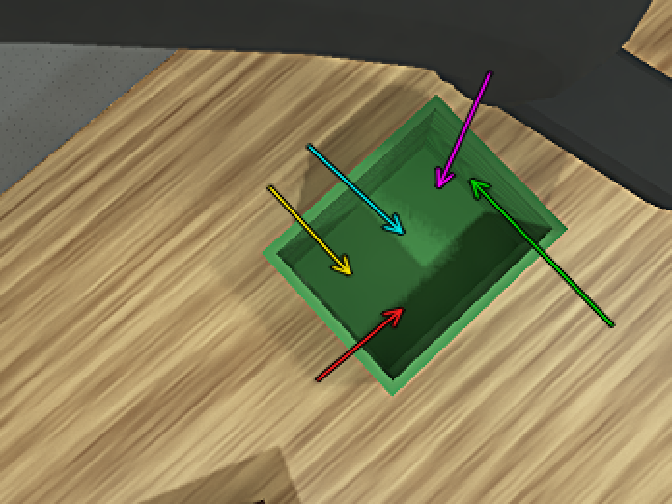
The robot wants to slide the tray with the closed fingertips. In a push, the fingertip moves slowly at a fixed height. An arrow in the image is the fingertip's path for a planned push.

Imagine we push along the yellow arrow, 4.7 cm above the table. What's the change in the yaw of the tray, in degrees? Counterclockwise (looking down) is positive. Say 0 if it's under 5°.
31
